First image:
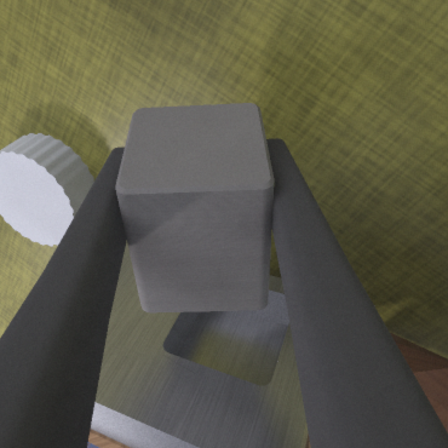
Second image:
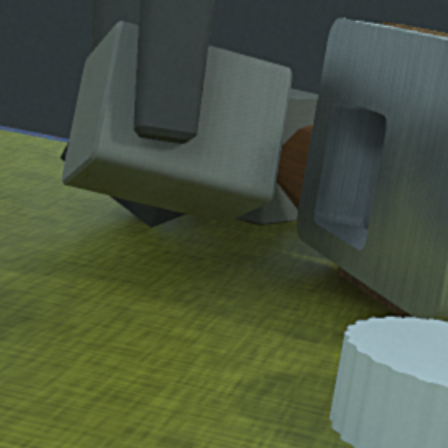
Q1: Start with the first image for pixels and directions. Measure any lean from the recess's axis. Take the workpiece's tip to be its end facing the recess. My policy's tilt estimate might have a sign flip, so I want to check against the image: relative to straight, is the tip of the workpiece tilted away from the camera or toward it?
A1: The tip is tilted away from the camera.

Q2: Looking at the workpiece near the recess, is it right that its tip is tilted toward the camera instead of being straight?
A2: No

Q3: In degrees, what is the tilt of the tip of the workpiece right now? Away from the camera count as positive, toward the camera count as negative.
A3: +7.5°

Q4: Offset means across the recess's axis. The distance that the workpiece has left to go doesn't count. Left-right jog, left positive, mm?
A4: -8.6 mm

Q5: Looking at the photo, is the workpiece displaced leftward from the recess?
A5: Yes

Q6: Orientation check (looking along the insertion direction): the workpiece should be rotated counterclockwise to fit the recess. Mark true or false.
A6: False

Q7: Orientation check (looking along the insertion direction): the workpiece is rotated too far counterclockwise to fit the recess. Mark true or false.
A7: True

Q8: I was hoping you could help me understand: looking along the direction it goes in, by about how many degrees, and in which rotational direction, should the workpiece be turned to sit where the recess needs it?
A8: 22.5° clockwise

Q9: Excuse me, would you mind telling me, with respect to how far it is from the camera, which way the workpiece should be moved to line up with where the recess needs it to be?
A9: Farther from the camera
